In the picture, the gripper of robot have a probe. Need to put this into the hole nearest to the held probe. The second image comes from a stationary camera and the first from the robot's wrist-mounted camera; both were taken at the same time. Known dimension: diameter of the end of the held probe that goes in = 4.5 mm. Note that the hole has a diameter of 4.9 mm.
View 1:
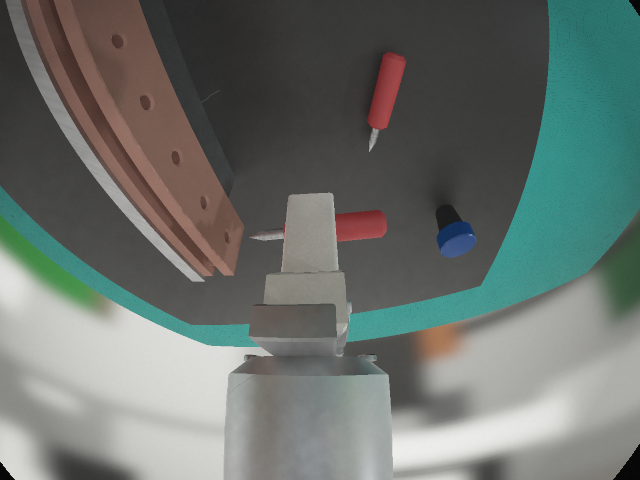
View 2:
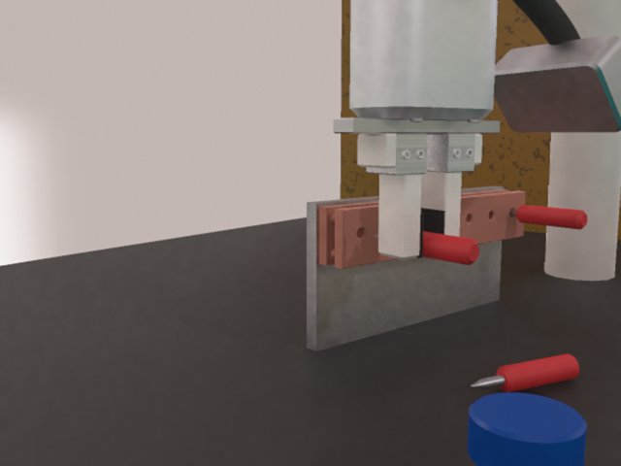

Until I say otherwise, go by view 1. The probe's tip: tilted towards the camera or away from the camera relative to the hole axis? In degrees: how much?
0 degrees
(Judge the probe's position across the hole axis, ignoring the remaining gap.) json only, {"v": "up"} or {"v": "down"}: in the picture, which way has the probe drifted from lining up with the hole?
{"v": "down"}
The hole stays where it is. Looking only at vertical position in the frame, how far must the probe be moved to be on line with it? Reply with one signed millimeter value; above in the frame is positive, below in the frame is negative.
+1.1 mm
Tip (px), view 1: (248, 236)
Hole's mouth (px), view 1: (227, 236)
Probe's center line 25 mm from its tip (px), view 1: (304, 231)
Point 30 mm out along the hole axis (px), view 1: (292, 229)
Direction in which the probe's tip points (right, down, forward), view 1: [-0.99, 0.10, 0.13]
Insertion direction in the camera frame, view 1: [-0.99, 0.10, 0.13]
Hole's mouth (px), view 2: (361, 233)
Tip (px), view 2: (373, 235)
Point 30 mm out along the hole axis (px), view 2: (407, 240)
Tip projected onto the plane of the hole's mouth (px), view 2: (359, 233)
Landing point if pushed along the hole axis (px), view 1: (229, 238)
